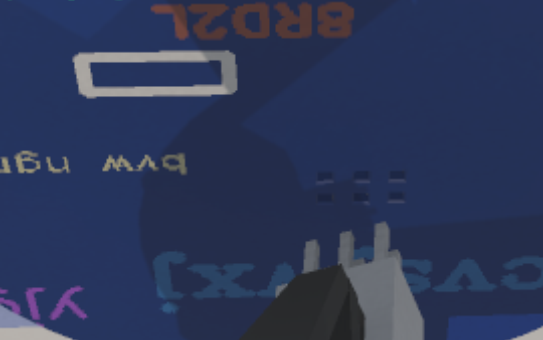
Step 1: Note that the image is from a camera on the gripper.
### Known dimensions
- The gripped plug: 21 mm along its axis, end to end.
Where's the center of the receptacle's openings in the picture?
(361, 187)
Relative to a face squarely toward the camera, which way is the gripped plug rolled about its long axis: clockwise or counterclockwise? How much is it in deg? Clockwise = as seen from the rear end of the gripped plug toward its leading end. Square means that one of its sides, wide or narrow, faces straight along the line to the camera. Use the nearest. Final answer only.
23° counterclockwise
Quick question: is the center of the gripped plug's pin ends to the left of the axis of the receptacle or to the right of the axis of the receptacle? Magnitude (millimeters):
1.0 mm left
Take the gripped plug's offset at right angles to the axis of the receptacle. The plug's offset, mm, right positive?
-1.0 mm
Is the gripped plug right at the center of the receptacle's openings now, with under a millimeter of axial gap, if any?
No
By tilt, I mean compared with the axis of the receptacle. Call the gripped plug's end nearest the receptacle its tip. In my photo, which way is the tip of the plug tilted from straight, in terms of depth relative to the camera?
Away from the camera
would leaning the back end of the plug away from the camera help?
yes
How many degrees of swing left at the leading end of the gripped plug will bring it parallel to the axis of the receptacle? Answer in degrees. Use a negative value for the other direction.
4
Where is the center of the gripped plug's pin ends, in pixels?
(353, 249)
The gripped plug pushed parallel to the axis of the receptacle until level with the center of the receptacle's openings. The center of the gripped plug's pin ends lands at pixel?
(350, 187)
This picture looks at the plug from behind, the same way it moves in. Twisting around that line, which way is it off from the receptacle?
Counterclockwise.
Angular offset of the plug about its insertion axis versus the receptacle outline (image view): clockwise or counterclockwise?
counterclockwise
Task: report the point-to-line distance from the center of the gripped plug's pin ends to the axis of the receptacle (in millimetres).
1.0
